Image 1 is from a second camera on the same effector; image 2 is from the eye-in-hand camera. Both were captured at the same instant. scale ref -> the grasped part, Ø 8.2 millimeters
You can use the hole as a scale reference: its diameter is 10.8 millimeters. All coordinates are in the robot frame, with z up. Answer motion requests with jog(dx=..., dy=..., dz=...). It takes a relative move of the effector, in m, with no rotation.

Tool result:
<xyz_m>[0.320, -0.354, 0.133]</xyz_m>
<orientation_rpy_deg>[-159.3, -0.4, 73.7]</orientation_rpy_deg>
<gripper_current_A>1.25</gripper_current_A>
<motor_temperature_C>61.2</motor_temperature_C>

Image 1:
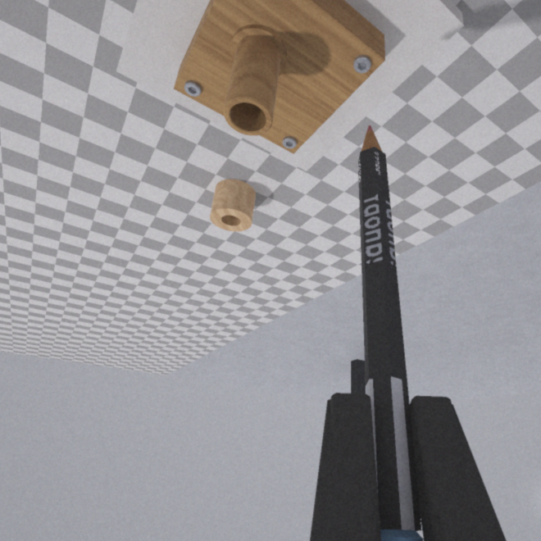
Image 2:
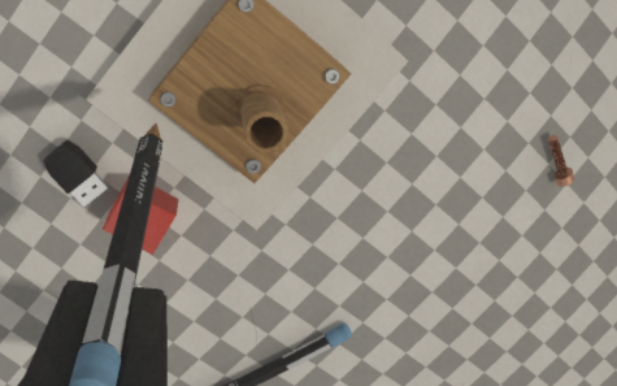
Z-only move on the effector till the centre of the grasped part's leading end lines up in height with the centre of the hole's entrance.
jog(dx=0.000, dy=0.000, dz=0.000)
